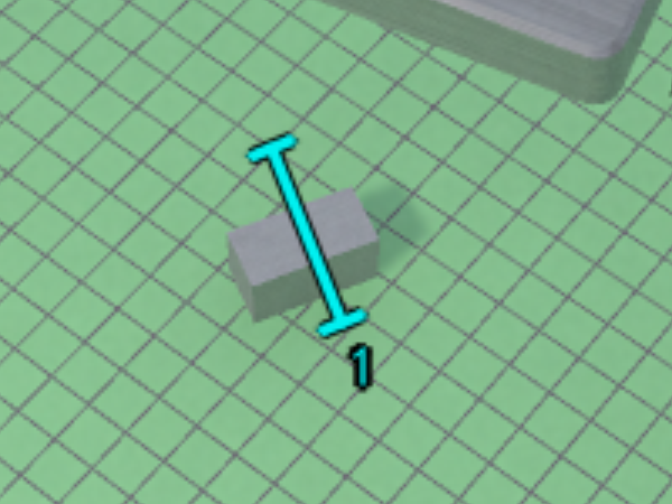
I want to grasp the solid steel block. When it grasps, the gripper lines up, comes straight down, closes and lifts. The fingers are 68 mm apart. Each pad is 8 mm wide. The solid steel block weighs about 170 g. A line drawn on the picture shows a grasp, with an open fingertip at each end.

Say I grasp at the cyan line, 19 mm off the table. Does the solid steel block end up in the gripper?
Yes
